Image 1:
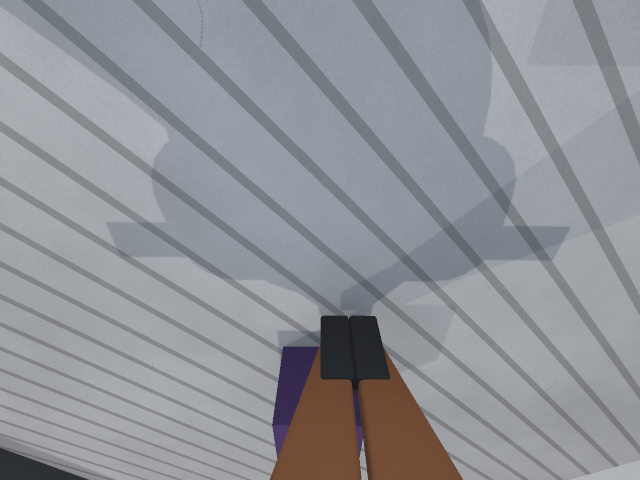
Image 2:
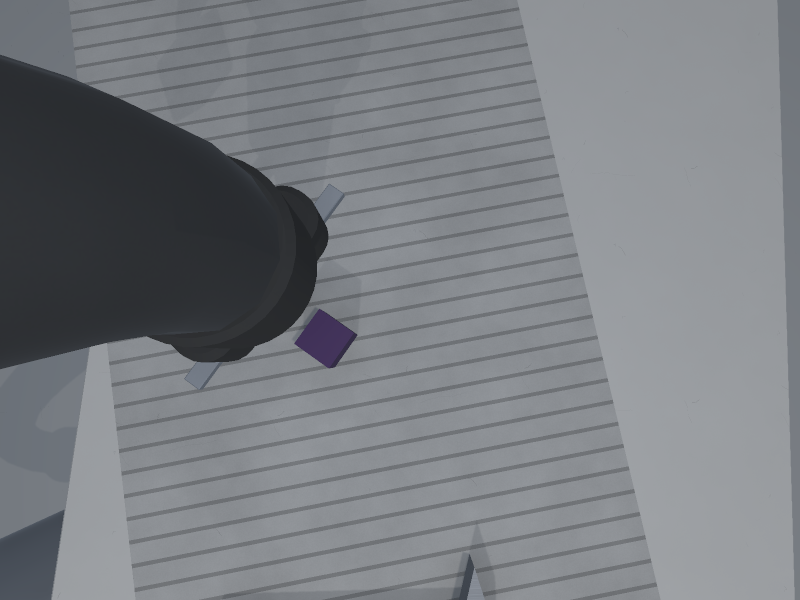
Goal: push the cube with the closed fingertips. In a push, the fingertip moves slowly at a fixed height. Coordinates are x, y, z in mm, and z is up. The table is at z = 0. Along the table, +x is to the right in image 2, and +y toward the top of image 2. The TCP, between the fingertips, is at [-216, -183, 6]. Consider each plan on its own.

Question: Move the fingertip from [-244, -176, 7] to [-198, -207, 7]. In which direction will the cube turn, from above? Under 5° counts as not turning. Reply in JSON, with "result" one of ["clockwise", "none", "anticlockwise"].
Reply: {"result": "none"}

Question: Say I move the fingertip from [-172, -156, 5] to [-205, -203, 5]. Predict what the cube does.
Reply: It slides, and turns counterclockwise by about 55° (seen from above).

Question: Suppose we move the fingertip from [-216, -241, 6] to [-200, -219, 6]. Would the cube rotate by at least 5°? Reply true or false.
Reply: false

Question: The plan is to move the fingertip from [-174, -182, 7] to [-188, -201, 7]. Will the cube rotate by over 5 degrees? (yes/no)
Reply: no

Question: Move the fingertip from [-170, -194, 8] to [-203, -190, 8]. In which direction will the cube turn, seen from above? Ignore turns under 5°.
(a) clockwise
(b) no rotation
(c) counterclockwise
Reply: c

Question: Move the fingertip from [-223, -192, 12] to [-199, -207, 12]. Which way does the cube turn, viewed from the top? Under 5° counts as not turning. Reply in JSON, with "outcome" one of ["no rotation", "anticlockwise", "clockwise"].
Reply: {"outcome": "no rotation"}

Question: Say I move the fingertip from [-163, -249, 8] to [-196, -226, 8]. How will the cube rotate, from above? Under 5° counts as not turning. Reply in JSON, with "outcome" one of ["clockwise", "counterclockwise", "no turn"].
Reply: {"outcome": "clockwise"}

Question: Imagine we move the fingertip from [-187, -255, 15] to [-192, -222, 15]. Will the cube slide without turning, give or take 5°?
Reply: Yes

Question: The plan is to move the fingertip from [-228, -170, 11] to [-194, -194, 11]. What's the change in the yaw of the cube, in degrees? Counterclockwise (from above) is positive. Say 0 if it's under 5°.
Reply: -12
